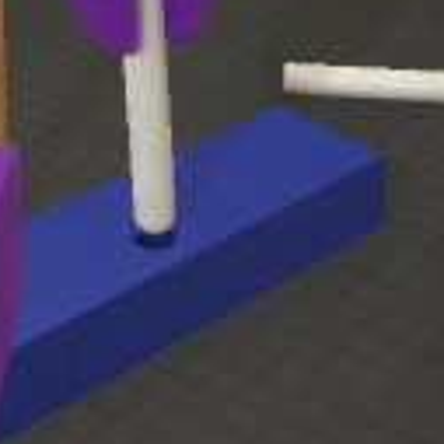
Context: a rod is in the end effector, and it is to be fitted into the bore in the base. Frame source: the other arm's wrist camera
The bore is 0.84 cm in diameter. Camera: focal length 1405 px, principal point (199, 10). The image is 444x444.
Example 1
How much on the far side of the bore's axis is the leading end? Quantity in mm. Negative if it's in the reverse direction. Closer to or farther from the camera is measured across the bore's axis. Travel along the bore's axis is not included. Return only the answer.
-0.1

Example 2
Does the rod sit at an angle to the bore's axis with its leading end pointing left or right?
right

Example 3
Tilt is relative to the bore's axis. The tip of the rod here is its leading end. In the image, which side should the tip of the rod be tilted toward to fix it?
Left
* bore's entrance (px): (156, 236)
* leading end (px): (156, 230)
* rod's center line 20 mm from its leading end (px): (150, 142)
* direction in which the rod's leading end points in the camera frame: [0.05, 0.94, 0.35]
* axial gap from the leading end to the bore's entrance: 1.3 mm
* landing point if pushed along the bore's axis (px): (156, 236)
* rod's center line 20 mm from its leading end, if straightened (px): (153, 144)
